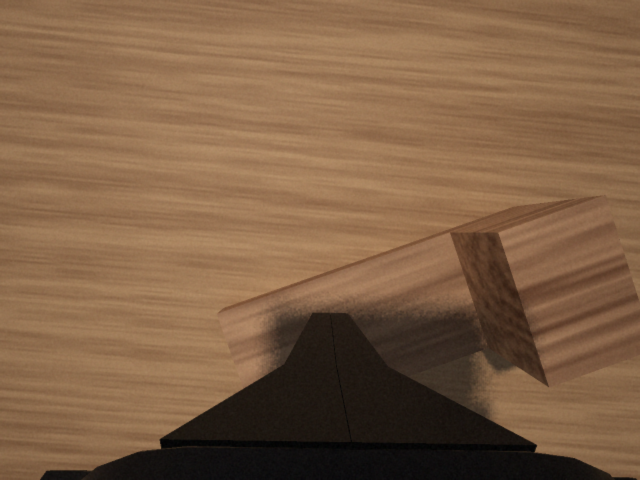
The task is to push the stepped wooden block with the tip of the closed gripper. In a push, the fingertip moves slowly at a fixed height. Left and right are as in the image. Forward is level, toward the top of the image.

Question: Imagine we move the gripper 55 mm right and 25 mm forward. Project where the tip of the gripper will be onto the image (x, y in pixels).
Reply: (497, 239)

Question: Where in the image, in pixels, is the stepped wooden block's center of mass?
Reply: (452, 300)

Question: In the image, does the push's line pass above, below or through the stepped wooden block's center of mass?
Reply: Above it

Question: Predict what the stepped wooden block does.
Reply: It slides, and turns clockwise by about 5° (seen from above).

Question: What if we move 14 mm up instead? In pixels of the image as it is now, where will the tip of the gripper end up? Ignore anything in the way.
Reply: (332, 329)
